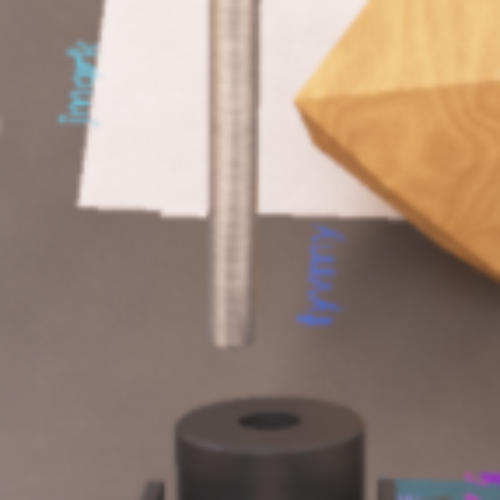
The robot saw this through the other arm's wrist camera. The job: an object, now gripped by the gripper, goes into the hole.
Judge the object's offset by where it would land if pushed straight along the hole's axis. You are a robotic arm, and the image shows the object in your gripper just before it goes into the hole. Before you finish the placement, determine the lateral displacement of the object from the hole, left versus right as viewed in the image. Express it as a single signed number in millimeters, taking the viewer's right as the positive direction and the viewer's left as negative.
-3.1 mm
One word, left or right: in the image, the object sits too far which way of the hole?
left
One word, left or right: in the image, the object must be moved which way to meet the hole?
right
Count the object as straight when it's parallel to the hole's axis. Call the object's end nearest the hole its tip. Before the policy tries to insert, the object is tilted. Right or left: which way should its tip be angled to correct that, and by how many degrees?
Right, 2 degrees
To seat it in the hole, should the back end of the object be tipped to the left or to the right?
left
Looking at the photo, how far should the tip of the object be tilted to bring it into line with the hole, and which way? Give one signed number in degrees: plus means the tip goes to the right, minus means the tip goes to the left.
2°
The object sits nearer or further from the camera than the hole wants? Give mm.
Further, 1.7 mm.
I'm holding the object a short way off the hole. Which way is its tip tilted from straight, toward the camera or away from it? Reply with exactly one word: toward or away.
away
